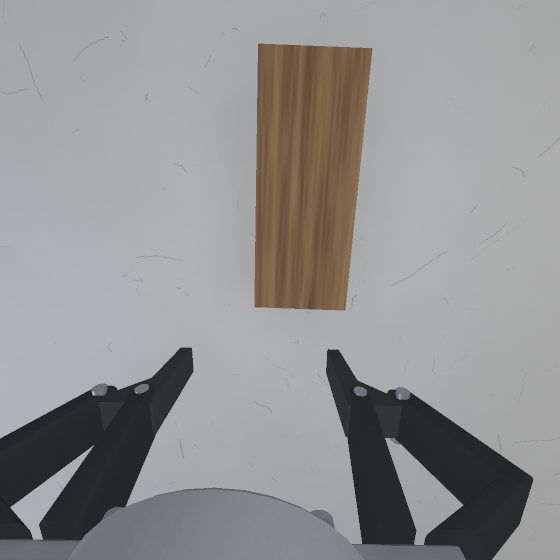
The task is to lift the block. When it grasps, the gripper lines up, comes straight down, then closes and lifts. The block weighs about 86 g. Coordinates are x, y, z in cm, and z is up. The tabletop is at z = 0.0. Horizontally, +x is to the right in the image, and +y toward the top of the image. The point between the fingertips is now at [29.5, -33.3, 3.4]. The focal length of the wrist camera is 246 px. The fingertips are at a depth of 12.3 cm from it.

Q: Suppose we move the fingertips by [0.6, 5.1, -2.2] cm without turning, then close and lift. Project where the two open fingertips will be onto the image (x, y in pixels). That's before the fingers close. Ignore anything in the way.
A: [210, 253] and [334, 254]

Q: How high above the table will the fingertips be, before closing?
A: 1.3 cm

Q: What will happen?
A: A finger hits the block on the way in.

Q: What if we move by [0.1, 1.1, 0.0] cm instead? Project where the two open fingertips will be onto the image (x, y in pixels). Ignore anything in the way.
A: [193, 339] and [330, 341]

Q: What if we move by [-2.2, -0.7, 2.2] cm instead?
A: [124, 404] and [283, 406]

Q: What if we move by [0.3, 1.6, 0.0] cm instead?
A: [196, 329] and [334, 331]

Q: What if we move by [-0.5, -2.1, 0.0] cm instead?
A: [187, 396] and [315, 398]
